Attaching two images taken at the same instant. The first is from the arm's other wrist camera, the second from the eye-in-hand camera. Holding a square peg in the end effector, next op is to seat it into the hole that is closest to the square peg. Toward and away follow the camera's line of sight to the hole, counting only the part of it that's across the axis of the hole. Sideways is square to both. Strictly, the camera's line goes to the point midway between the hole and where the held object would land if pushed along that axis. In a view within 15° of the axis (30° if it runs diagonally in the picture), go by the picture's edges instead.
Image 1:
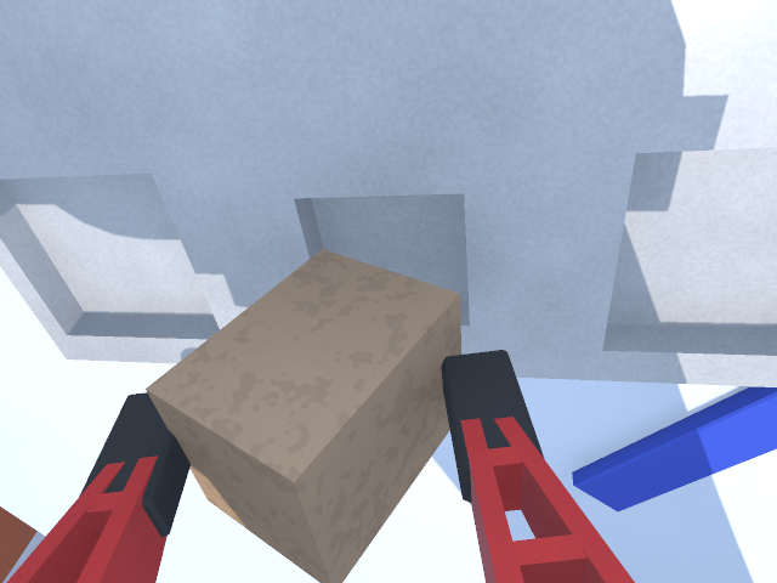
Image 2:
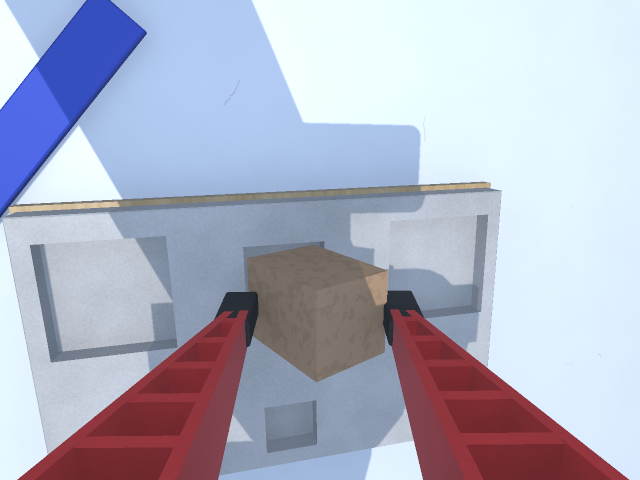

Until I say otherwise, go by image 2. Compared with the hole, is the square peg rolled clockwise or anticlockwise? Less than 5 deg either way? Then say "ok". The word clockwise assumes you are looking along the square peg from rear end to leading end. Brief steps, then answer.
Across its leading end, its midline runs from (281, 250) to (283, 323)
Matched to the hole, that would run from (281, 251) to (283, 323)
So it's rolled about 1° clockwise
Answer: ok

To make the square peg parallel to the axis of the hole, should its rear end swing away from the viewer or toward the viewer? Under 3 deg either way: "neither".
Toward

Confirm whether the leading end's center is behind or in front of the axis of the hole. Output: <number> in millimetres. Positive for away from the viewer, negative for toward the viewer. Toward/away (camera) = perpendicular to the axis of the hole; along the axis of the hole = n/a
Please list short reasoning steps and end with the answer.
Image 2: leading end at (282, 288), hole at (286, 282)
Image 1: leading end at (394, 331), hole at (387, 266)
Let g be the gap along the axis, d the offset away from image 2's camera, and s the offset to the right in image 2
s ≈ -1.8 mm
In image 2 it looks 1.0 mm out along the axis: 0.36 g + 0.93 d + 0.01 s = 1.0
In image 1 it looks 10.2 mm out along the axis: 0.62 g - 0.6 d + 0.51 s = 10.2
Solving: g = 13.8 mm, d = -4.3 mm
Answer: -4.3

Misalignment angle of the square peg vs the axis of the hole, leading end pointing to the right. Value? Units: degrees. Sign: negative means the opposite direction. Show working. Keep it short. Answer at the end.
Leading end at (282, 288)
30 mm back along its center line: (342, 318)
If it were straight, that would be at (299, 325)
The difference has a component of 42.7 px to the right
At about 3.67 px/mm, that's 42.7 / 3.67 = 11.6 mm
Its rear end leans asin(11.6 / 30) = 23° that way, so its leading end points to the left
Answer: -23
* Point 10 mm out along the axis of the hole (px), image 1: (377, 301)
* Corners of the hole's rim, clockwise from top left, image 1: (293, 198), (463, 193), (469, 325), (326, 322)
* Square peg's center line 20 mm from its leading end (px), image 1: (316, 414)
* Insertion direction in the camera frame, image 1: [0.16, -0.64, 0.75]
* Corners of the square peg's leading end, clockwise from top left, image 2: (247, 258), (313, 244), (313, 313), (250, 334)
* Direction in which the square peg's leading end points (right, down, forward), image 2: [-0.62, -0.20, 0.76]
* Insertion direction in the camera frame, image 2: [-0.22, -0.23, 0.95]
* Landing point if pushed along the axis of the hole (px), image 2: (277, 275)
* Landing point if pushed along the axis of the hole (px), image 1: (405, 280)

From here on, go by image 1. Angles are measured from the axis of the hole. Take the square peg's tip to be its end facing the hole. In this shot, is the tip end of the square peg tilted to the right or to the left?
It's tilted to the right.

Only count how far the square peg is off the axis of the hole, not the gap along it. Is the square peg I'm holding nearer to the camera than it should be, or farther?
It's farther than it should be.

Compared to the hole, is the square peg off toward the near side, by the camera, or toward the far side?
Toward the far side, 2.1 mm.
